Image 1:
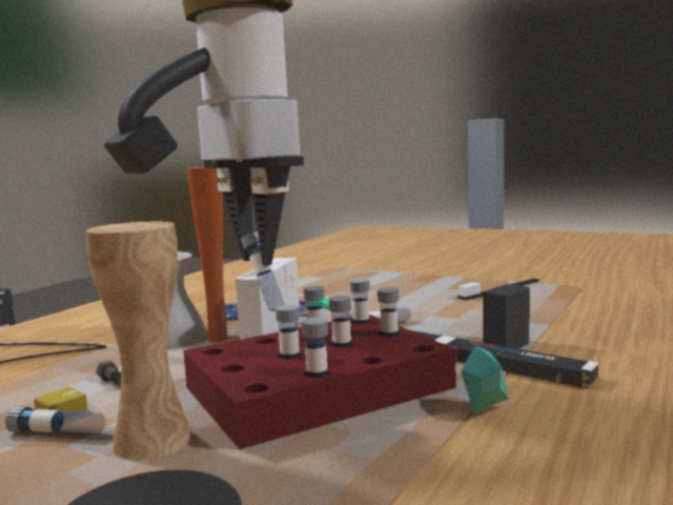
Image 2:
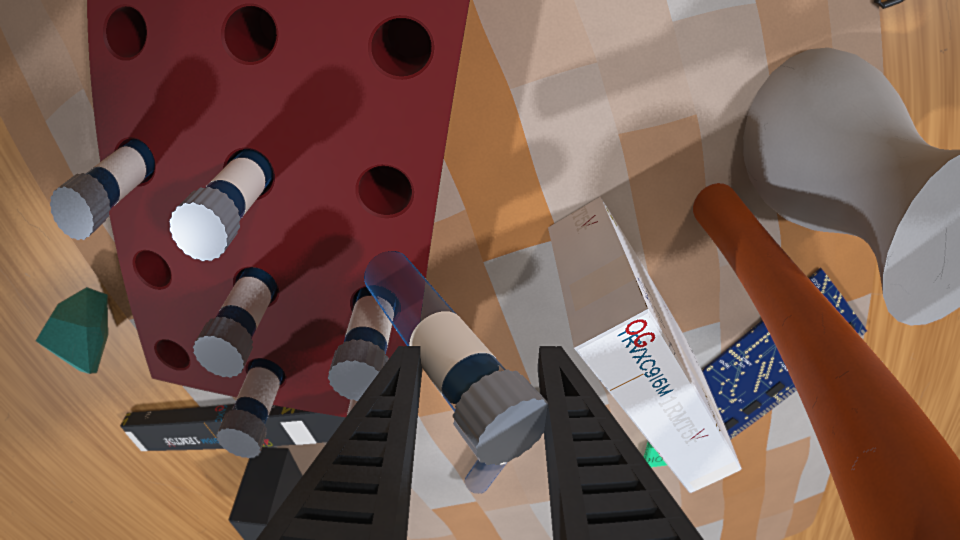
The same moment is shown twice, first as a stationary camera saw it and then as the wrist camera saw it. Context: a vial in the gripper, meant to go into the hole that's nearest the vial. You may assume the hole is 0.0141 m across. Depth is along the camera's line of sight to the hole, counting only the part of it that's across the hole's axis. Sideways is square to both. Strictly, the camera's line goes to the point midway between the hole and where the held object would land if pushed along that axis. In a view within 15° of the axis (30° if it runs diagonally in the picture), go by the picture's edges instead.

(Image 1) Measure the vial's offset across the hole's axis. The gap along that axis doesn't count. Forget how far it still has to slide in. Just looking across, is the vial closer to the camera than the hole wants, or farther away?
farther away

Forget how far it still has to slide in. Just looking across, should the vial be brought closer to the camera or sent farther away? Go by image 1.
closer

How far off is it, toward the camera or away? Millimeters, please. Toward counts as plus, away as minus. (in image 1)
-8.0 mm

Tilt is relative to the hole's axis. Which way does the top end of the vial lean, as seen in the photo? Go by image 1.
Left

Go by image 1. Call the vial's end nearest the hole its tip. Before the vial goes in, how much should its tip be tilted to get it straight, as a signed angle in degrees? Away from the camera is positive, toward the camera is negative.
+25.9°

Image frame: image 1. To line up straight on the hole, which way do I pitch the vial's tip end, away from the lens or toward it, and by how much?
Away from the lens, 25.9°

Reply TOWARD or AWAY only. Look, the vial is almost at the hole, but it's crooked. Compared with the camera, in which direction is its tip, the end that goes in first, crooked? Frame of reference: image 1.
TOWARD

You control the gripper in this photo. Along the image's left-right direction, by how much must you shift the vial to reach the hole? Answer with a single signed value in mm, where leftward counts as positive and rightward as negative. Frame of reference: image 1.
+8.4 mm

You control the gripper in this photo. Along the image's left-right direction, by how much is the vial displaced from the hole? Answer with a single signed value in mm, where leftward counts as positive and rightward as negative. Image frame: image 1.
-8.4 mm
